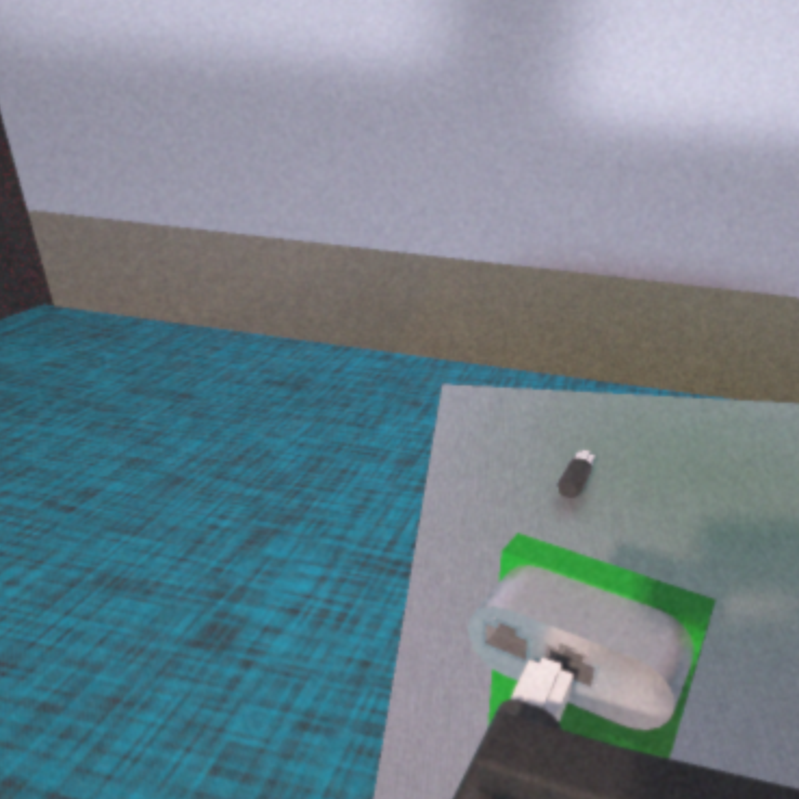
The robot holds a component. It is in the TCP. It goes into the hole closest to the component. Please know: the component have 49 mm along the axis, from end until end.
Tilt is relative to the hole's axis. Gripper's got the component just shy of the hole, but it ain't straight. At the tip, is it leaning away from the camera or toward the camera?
Toward
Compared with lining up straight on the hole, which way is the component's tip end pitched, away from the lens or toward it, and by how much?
Toward the lens, 2°
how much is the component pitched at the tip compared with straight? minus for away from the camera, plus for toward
+2°
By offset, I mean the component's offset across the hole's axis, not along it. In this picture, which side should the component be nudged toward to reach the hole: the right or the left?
It should be nudged toward the right.
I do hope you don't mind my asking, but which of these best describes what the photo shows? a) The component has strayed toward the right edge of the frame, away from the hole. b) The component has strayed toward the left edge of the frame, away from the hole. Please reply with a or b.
b
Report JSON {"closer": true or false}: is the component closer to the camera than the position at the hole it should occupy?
{"closer": false}
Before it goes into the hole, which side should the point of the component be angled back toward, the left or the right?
It should be angled back toward the right.
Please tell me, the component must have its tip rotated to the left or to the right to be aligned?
To the right.
